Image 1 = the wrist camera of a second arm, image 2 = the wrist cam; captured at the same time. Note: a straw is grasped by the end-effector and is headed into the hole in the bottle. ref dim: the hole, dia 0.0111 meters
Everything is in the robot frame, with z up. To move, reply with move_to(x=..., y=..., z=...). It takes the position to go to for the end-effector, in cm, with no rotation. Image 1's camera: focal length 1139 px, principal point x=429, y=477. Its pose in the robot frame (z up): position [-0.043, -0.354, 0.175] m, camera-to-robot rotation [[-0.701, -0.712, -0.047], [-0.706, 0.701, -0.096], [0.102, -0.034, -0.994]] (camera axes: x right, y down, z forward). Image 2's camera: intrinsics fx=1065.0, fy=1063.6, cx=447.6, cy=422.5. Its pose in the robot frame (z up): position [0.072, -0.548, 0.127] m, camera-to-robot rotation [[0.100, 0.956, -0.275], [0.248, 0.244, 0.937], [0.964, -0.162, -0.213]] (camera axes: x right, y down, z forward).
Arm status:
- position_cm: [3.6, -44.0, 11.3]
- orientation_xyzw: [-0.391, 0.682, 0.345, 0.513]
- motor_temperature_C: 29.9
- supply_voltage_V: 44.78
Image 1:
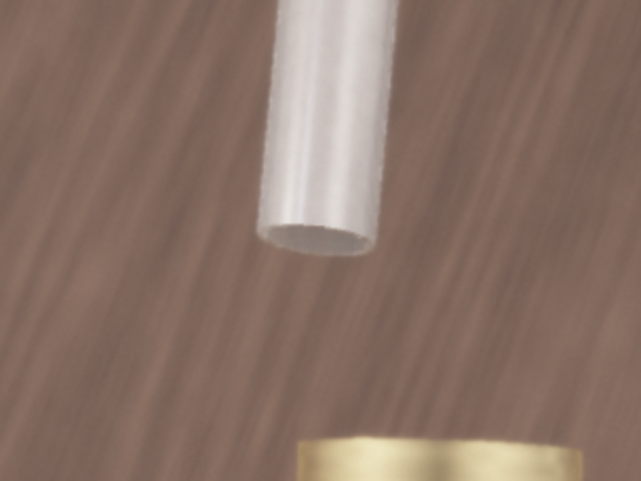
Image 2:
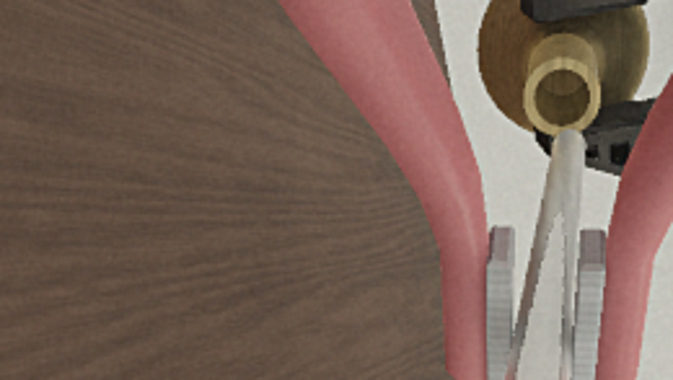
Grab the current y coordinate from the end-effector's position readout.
-44.0 cm
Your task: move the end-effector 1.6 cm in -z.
move_to(x=3.6, y=-44.0, z=9.7)
